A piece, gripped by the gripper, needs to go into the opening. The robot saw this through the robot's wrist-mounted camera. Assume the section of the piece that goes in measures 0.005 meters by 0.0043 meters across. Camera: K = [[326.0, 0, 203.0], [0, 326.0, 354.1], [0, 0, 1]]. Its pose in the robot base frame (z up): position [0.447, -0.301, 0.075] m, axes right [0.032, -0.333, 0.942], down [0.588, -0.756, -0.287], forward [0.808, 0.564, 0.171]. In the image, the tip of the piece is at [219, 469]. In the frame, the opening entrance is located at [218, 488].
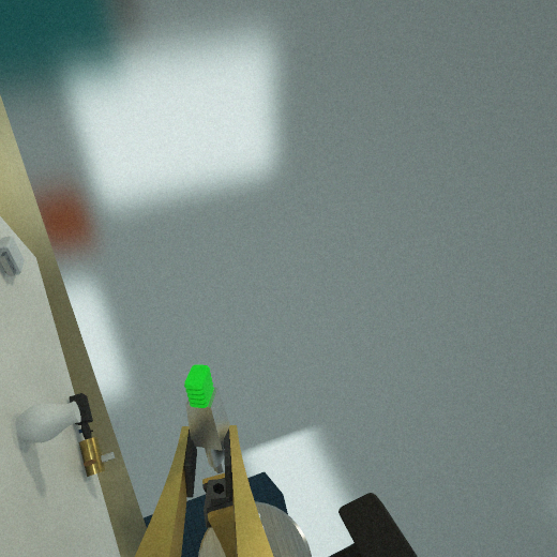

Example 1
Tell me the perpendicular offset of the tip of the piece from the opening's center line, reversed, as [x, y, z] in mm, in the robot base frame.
[-1.0, -3.7, -0.8]
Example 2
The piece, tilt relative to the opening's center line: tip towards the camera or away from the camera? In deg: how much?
away, 4°
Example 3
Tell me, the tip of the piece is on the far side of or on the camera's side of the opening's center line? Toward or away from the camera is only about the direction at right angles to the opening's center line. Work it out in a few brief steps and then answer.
Tip at [219, 469], opening at [218, 488]
Gap along the axis ≈ 10.0 mm
Pushed straight in, it lands at [217, 480]
Its miss has a component of 7.1 px away from the camera
Scale that way ≈ 1.92 px/mm
Offset = 7.1 / 1.92 = 3.7 mm
Final answer: far side
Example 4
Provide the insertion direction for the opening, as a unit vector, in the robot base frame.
[0.96, -0.22, -0.19]
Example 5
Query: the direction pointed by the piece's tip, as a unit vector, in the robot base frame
[0.96, -0.28, 0.04]
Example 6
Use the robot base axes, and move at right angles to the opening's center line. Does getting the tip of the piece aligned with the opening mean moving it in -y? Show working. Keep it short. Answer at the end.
Move right ≈ 1.3 mm, along [0.05, -0.53, 0.85]
Move away from the camera ≈ -3.7 mm, along [0.28, 0.82, 0.50]
y: 1.3 × -0.53 + -3.7 × 0.82 = -3.7 mm
Final answer: yes
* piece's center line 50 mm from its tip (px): [201, 395]
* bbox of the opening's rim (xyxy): [213, 483, 224, 493]
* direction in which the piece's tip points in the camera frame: [0.16, 0.76, 0.62]
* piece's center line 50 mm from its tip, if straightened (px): [233, 392]
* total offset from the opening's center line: 3.9 mm
